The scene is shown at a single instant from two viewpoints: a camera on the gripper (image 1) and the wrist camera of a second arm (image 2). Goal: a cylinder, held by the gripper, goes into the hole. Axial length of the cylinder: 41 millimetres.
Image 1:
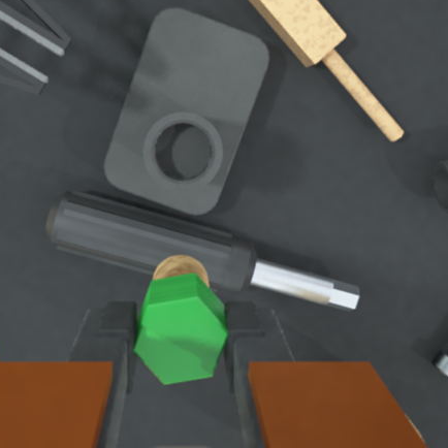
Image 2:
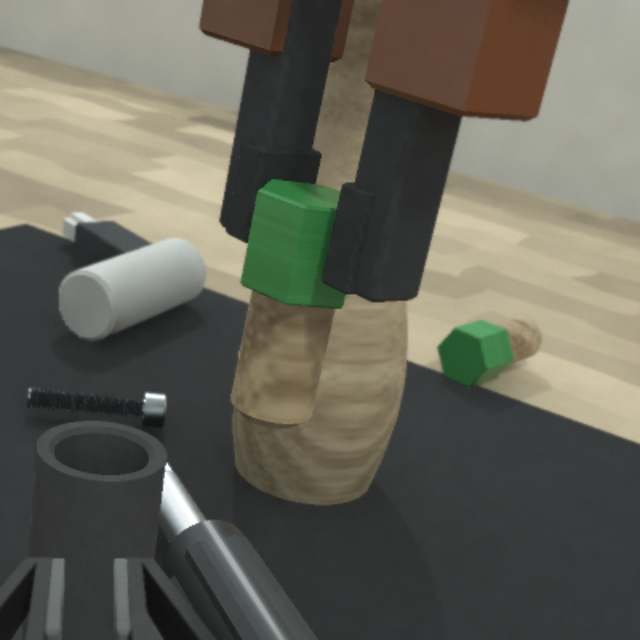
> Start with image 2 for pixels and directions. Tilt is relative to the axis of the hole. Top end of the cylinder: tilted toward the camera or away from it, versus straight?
Away
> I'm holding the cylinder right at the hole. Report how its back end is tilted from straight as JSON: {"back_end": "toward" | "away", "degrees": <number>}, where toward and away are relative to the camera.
{"back_end": "away", "degrees": 2}
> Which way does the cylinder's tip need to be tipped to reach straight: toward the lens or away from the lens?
Away from the lens, by 2°.
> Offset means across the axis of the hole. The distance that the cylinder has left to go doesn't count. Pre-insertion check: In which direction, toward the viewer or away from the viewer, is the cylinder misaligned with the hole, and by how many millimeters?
Away from the viewer, 21.1 mm
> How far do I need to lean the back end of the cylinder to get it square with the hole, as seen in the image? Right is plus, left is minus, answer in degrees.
-2°
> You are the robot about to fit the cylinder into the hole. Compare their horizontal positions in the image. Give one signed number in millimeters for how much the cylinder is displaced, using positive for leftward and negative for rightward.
-27.7 mm
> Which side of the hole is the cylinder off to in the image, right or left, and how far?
Right, 27.7 mm
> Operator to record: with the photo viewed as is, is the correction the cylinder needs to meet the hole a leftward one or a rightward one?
Leftward
